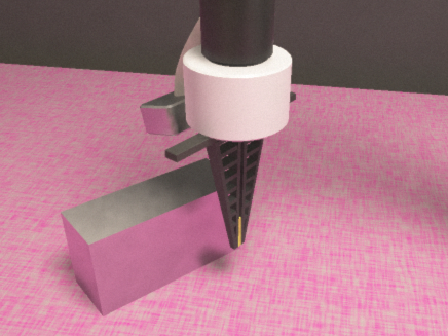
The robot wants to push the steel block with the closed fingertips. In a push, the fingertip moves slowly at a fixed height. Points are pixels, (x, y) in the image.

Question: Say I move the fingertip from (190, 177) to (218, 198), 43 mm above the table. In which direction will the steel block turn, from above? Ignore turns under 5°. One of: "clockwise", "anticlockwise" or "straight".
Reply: clockwise

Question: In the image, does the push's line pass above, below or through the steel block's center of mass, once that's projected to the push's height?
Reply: Above it

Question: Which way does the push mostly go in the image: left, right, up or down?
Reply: right
